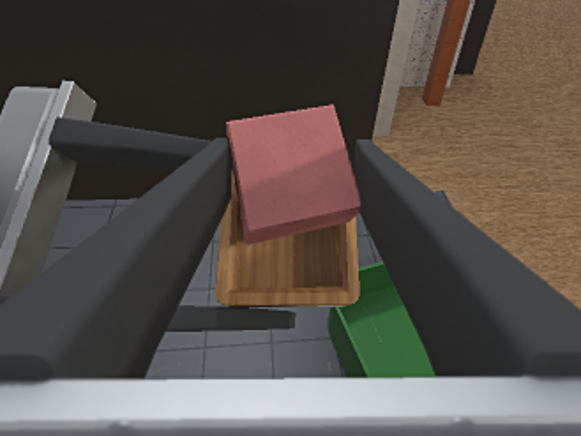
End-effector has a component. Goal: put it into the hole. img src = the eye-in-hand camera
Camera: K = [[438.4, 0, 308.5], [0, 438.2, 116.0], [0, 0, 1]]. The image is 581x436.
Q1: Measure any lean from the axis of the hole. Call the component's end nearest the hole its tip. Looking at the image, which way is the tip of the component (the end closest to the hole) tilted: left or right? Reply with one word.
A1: left
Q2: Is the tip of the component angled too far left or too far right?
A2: Too far left
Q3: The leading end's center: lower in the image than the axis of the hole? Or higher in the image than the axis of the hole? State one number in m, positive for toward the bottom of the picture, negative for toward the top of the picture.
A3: -0.018
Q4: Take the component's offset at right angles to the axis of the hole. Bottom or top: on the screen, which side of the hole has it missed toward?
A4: top
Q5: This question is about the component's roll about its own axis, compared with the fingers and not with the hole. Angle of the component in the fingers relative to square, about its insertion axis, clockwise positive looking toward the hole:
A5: -14°
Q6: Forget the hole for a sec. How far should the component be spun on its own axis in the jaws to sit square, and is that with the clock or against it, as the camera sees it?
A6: 14 degrees with the clock
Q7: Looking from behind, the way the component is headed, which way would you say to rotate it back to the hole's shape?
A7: Clockwise.
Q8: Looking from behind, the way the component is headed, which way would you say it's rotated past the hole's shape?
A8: Counterclockwise.
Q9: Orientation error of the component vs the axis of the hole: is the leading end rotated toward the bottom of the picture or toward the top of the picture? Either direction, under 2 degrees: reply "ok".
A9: ok
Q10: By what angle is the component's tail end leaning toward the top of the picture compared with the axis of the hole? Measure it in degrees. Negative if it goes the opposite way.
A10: 0
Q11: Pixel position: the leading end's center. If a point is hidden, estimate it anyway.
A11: (287, 183)
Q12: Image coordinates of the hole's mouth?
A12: (288, 230)
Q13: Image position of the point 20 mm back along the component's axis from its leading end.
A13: (292, 167)
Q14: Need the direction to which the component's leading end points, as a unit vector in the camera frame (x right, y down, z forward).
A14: [-0.14, 0.42, 0.90]
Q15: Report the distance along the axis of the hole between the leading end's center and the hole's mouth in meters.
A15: Can't tell exactly from nearly end-on: probably 0.001 to 0.020 m. A look from the side would settle it.
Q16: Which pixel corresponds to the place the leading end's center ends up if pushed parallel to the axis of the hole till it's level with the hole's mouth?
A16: (287, 186)
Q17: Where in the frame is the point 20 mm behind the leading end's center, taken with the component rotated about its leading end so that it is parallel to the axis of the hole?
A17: (287, 166)
